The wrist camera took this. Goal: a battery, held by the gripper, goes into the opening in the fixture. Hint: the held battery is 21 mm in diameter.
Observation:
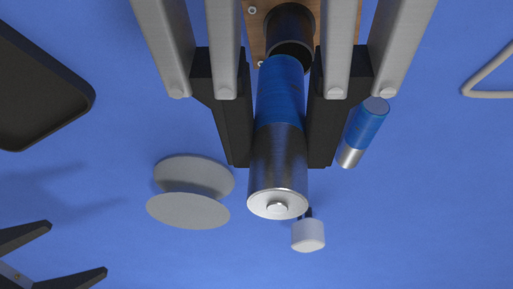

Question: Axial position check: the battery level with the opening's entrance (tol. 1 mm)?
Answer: no
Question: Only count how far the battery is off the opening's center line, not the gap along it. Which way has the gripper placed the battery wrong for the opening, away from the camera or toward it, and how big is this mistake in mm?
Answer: Toward the camera, 5 mm.
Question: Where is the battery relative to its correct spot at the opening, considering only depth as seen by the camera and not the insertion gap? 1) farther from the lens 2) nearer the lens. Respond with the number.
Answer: 2
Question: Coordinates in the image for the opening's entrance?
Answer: (289, 61)
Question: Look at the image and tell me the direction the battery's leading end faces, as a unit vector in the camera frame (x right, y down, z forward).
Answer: [0.06, -0.77, 0.63]
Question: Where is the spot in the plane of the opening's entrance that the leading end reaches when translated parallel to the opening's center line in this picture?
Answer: (281, 52)
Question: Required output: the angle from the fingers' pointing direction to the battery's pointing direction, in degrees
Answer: 88°
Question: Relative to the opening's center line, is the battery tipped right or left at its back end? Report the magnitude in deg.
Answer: left, 1°
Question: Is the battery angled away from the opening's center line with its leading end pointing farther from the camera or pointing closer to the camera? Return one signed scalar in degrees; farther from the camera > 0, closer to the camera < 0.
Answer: +2
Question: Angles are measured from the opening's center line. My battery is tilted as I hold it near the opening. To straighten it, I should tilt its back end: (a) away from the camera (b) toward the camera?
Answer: a
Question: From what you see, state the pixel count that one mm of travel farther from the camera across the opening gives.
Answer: 1.6
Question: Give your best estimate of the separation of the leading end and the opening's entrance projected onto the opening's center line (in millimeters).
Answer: 15 mm
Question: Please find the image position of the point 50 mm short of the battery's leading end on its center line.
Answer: (278, 158)
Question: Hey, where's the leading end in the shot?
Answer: (281, 72)
